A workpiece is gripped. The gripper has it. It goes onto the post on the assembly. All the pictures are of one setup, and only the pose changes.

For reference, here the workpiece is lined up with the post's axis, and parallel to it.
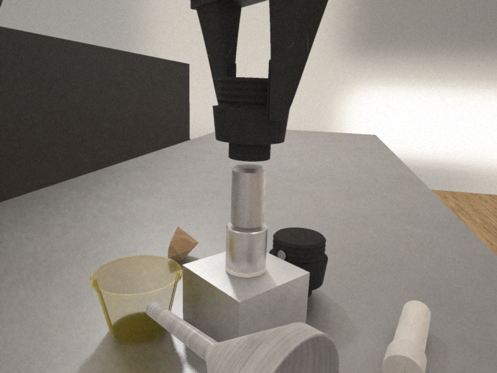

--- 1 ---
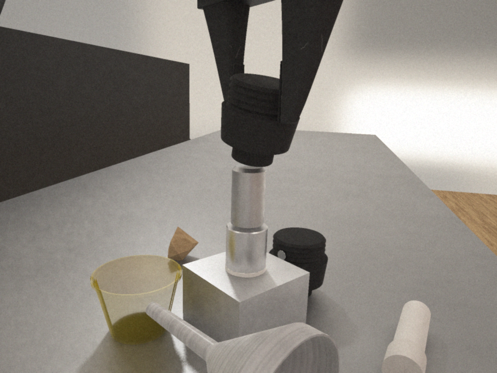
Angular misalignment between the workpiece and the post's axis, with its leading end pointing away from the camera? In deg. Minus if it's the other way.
+11
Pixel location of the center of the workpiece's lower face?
[252, 158]
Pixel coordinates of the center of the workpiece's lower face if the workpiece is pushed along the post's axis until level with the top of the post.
[251, 166]

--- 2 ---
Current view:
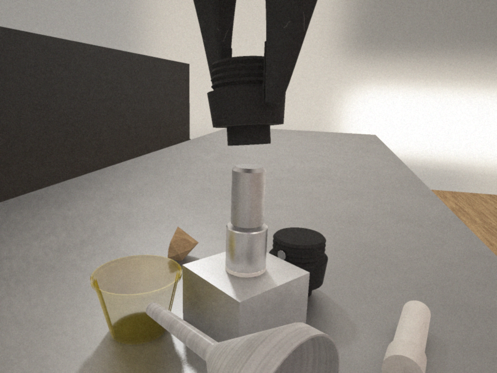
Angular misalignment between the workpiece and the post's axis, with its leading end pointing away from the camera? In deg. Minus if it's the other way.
-7
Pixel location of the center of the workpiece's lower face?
[249, 144]
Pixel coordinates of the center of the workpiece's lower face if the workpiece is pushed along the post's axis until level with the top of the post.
[248, 168]

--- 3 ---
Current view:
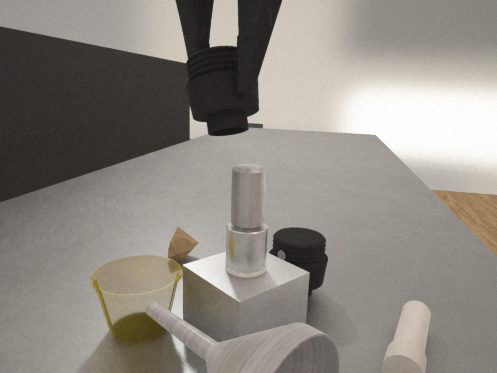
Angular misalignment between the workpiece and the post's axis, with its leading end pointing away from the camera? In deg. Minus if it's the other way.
-17
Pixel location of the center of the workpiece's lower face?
[228, 131]
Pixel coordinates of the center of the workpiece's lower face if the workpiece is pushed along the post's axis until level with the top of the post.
[227, 163]

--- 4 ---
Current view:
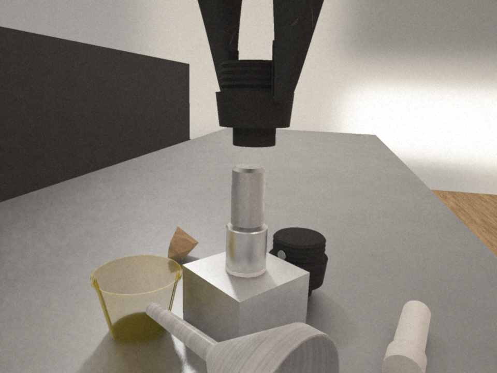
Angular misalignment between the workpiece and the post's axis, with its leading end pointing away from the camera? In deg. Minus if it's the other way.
-2
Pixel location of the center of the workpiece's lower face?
[254, 145]
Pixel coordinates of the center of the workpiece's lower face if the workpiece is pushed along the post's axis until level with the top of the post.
[253, 167]

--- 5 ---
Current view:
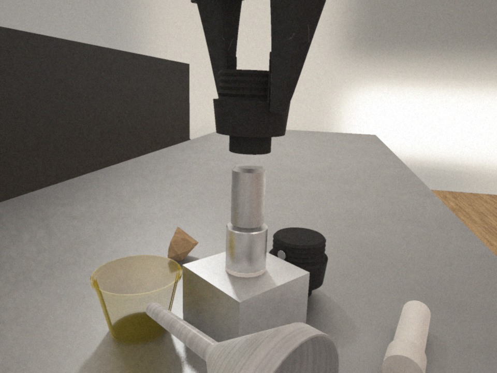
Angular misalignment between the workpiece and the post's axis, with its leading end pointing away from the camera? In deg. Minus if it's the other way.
0
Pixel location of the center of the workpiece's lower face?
[249, 151]
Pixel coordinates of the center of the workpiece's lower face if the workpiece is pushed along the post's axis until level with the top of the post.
[249, 166]

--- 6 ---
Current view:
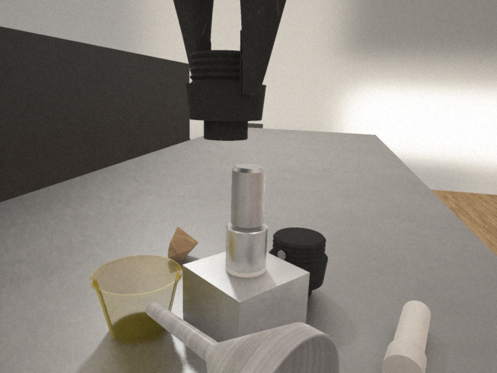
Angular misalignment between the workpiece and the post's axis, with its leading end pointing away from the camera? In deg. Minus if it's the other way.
-2
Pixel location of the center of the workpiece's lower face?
[225, 138]
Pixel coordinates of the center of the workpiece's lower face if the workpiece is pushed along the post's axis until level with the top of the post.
[225, 168]

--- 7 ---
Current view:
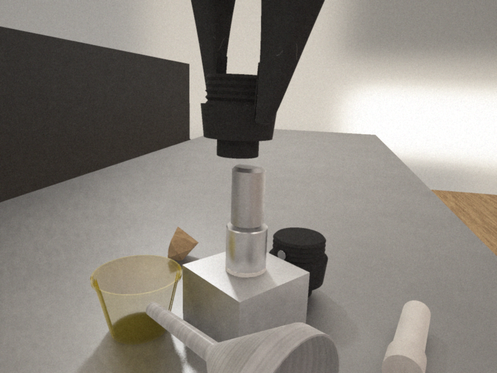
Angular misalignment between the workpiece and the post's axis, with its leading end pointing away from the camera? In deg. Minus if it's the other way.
-1
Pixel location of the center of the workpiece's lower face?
[237, 155]
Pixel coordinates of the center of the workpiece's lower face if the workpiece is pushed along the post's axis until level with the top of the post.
[237, 165]
